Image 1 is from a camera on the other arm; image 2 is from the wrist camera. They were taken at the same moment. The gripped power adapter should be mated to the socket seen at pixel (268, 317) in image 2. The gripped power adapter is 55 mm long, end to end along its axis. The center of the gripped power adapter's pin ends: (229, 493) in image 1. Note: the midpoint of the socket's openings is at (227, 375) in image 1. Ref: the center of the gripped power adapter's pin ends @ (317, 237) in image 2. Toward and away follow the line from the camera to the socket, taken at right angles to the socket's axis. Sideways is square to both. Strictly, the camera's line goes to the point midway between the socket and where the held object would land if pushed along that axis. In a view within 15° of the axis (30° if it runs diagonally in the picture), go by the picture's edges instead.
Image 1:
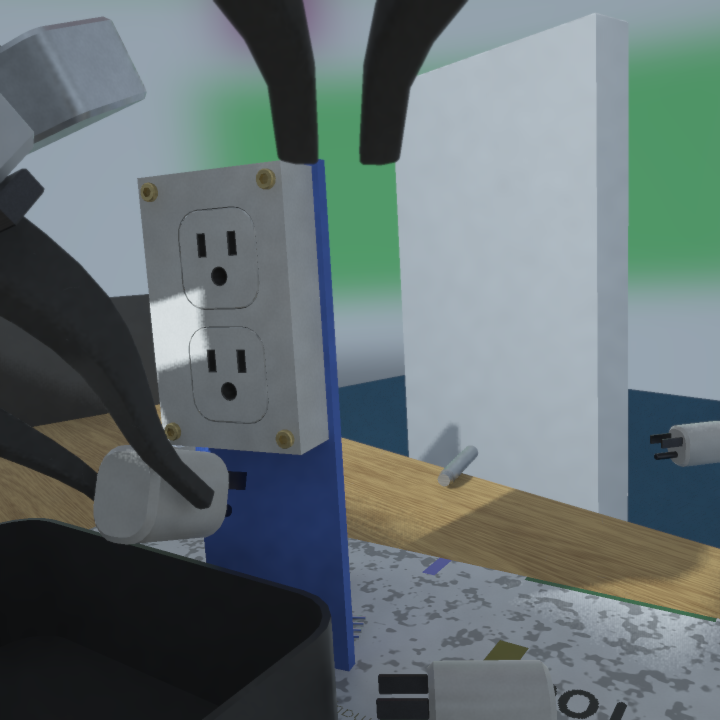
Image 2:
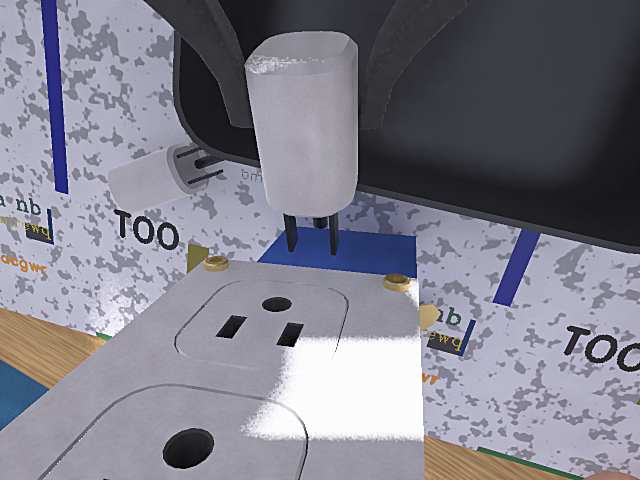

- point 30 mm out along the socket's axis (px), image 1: (172, 392)
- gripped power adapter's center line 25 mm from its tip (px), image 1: (185, 493)
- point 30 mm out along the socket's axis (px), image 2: (264, 180)
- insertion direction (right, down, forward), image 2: [-0.01, 0.93, 0.36]
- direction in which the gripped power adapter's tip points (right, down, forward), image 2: [0.06, 0.77, 0.64]
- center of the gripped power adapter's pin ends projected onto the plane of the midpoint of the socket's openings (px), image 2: (317, 246)
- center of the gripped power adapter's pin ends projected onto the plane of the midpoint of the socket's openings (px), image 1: (234, 491)
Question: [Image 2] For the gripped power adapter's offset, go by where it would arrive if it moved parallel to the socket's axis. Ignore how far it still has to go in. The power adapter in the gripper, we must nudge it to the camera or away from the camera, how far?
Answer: To the camera, 41.3 mm.
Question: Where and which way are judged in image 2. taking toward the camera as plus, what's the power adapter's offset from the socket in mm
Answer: -41.3 mm
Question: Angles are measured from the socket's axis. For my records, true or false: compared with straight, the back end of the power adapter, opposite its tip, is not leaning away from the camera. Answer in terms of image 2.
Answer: True
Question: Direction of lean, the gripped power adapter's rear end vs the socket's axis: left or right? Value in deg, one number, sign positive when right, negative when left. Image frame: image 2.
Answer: -5
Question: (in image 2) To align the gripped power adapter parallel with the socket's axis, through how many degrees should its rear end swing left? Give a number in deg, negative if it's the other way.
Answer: -5
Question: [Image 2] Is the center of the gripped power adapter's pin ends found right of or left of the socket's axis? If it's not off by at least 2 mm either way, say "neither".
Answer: right
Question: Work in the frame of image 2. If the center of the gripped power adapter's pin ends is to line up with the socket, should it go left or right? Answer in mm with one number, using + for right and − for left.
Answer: -12.4
